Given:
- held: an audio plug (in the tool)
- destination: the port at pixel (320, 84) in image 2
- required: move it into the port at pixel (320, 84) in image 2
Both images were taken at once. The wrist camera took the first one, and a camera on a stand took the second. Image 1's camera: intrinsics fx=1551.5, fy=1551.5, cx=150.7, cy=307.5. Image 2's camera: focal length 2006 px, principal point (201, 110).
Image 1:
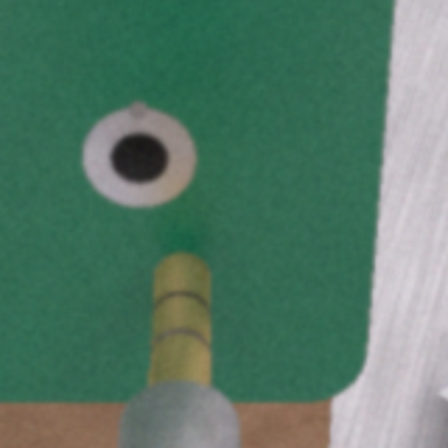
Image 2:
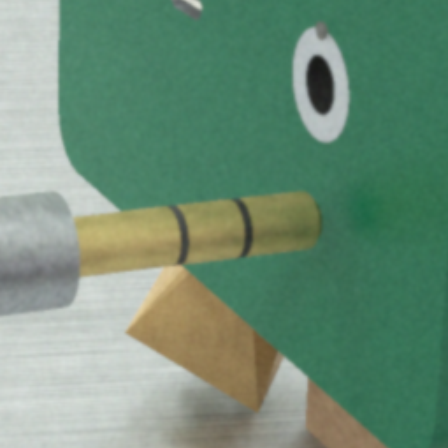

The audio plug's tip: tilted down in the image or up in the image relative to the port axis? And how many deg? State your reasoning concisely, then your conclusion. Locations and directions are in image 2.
Tip at (312, 219)
30 mm back along its center line: (58, 249)
If it were straight, that would be at (58, 259)
The difference has a component of 9.9 px up in the image
At about 9.71 px/mm, that's 9.9 / 9.71 = 1.0 mm
Its rear end leans asin(1.0 / 30) = 2° that way, so its tip points down in the image
So: down, 2°

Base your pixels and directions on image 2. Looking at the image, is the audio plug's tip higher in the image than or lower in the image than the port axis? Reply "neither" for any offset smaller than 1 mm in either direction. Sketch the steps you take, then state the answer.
Tip at (312, 219), port at (320, 84)
Gap along the axis ≈ 2.8 mm
Pushed straight in, it lands at (335, 215)
Its miss has a component of 131.6 px down in the image
Scale that way ≈ 9.11 px/mm
Offset = 131.6 / 9.11 = 14.4 mm
So: lower

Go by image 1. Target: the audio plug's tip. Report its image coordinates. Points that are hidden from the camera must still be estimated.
(182, 272)

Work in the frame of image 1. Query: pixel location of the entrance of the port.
(139, 158)

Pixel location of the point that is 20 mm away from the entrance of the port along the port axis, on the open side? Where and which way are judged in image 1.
(133, 254)

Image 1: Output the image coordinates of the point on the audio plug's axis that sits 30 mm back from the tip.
(179, 429)

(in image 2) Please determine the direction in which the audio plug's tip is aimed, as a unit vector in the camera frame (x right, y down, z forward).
[0.90, -0.08, 0.42]

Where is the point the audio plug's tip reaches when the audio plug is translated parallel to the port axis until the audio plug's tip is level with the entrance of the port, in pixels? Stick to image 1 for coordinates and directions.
(182, 259)

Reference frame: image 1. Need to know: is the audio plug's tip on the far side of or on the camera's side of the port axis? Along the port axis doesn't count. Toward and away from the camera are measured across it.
far side

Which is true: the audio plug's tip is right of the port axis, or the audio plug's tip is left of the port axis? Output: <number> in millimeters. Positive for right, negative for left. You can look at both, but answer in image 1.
5.4

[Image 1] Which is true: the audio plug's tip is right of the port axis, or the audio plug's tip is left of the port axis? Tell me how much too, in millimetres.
right, 5.4 mm
